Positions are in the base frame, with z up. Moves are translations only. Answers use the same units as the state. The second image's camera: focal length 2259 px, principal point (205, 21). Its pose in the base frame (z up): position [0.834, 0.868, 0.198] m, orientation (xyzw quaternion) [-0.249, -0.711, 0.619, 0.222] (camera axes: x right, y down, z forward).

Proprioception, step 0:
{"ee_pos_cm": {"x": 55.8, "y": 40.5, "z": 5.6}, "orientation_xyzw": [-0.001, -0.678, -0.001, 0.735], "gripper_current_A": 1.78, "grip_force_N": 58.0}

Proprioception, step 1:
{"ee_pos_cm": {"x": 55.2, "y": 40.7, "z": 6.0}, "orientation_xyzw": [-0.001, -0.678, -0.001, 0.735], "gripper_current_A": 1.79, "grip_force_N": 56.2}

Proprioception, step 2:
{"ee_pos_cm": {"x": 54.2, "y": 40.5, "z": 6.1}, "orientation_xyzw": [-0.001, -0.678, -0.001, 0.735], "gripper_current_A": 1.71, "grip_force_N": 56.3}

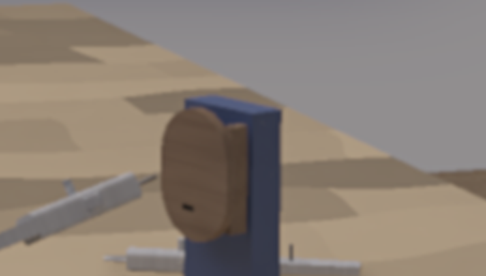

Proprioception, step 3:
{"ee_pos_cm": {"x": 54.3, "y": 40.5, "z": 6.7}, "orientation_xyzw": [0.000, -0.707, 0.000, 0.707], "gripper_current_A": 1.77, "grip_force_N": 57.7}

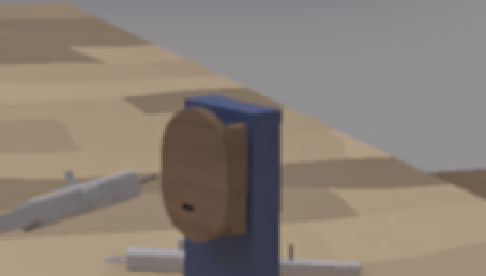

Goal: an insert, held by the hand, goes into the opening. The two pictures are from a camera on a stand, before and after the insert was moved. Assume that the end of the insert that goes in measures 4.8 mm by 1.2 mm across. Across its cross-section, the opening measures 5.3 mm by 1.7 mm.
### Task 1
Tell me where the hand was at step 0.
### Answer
{"x": 55.8, "y": 40.5, "z": 5.6}

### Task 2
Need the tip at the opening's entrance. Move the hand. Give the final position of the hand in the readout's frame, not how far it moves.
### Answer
{"x": 53.3, "y": 40.8, "z": 5.8}
